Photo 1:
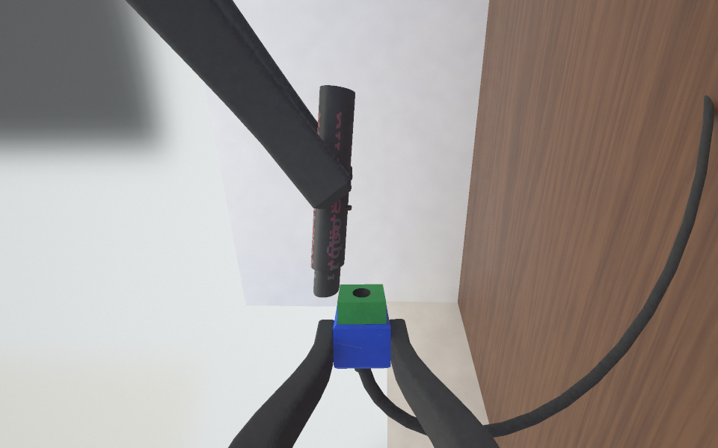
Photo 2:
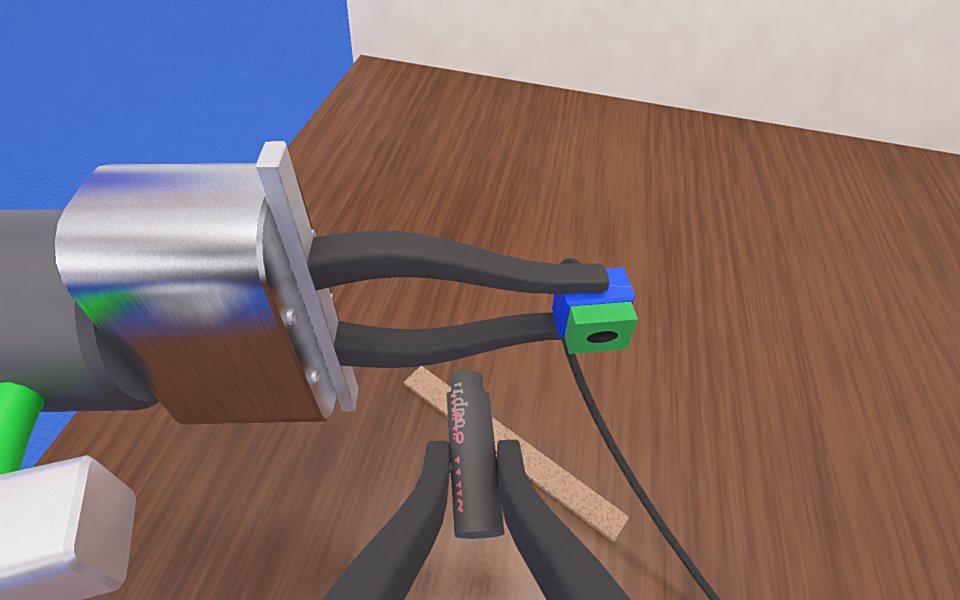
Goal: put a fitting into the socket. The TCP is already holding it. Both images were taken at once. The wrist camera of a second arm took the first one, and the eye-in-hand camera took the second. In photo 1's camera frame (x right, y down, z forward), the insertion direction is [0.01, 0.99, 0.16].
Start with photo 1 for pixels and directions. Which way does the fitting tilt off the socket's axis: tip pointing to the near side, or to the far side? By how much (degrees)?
1.4° to the far side
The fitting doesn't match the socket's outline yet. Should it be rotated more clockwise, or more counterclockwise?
It should be rotated more counterclockwise.
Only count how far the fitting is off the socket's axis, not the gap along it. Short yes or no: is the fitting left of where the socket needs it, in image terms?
Yes
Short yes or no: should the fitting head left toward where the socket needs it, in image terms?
No
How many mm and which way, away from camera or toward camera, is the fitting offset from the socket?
48 mm toward the camera.
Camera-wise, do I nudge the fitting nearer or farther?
farther
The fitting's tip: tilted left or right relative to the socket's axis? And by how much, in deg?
4.5° left
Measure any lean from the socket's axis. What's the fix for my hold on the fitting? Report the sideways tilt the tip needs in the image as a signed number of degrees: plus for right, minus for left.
4.5°
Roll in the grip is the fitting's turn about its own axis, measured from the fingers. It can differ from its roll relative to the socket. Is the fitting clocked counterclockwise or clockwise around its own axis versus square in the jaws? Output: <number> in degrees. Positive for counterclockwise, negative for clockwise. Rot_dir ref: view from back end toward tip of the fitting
-14.4
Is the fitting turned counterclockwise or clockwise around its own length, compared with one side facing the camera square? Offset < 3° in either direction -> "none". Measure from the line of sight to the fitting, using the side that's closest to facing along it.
Clockwise
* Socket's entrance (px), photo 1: (361, 292)
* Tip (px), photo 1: (326, 291)
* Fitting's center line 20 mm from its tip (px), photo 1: (331, 209)
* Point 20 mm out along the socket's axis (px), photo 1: (361, 239)
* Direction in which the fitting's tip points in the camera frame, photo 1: [-0.07, 0.98, 0.18]
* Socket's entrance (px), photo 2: (602, 337)
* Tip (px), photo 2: (466, 374)
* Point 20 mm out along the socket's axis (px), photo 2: (618, 386)
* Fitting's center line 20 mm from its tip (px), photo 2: (471, 436)
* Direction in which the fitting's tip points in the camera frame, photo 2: [-0.09, -0.81, 0.58]
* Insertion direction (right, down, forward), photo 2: [-0.11, -0.76, 0.65]
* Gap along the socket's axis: 16 mm
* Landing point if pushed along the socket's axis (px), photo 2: (461, 333)
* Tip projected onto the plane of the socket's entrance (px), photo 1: (327, 353)
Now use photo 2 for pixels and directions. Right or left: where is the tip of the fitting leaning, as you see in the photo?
right
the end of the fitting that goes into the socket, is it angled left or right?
right
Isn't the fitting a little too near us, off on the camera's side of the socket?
Yes
